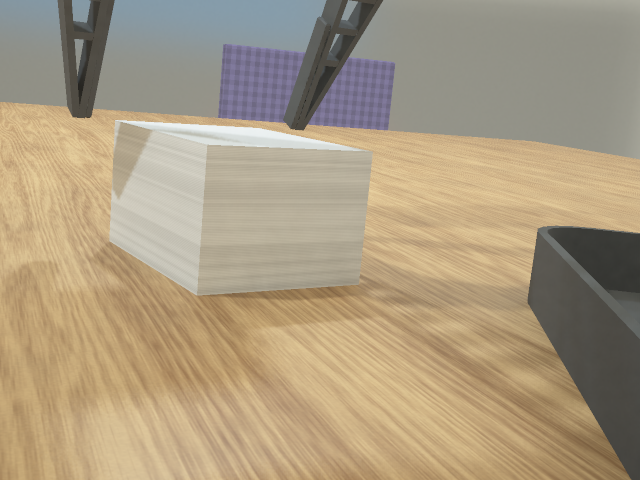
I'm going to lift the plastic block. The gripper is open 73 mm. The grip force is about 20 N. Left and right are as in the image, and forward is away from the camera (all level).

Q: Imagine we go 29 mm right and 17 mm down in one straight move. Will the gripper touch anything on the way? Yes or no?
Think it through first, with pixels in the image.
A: Path of the gripper's tip: (194, 119) to (273, 176)
Height above the table: 42 mm to 25 mm
After 13 mm, a finger hits the plastic block at (129, 123).
Answer: Yes
